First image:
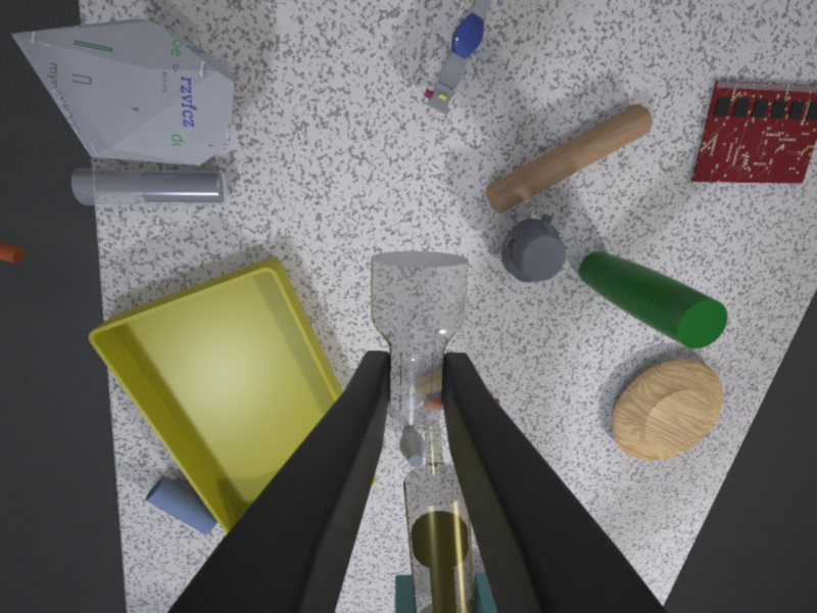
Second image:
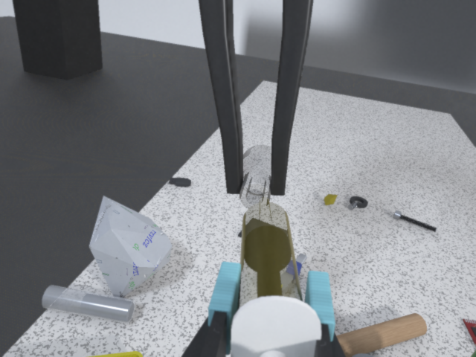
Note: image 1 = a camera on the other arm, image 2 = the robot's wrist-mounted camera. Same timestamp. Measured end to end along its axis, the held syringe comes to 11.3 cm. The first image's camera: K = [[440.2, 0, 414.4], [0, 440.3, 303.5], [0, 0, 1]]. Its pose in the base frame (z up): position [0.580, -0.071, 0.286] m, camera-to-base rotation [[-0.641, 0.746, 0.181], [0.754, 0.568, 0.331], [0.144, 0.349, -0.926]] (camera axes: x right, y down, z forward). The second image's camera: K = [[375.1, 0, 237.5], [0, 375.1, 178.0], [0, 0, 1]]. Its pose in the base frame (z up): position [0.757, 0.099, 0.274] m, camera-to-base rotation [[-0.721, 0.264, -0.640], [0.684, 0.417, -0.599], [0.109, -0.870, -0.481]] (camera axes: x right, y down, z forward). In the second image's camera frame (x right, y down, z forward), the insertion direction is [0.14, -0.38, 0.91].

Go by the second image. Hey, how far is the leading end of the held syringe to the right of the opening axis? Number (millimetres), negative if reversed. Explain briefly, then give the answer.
Tip at (264, 200), opening at (254, 197)
Gap along the axis ≈ 3.2 mm
Pushed straight in, it lands at (264, 198)
Its miss has a component of 10.1 px right
Scale that way ≈ 1.93 px/mm
Offset = 10.1 / 1.93 = 5.2 mm
Answer: 5.2
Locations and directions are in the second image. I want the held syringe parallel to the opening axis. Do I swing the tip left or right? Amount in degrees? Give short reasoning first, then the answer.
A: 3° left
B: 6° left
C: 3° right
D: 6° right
Tip at (264, 200)
50 mm back along its center line: (267, 258)
If it were straight, that would be at (255, 257)
The difference has a component of 12.4 px right
At about 2.59 px/mm, that's 12.4 / 2.59 = 4.8 mm
Its rear end leans asin(4.8 / 50) = 6° that way, so its tip points left
Answer: D
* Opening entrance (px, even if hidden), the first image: (415, 412)
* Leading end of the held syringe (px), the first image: (431, 421)
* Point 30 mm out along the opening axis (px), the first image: (412, 495)
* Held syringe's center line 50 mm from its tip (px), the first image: (440, 552)
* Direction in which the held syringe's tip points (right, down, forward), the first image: [-0.07, -0.96, -0.27]
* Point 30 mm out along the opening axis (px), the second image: (248, 226)
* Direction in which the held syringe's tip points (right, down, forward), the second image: [0.04, -0.39, 0.92]
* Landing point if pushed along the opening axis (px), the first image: (432, 411)
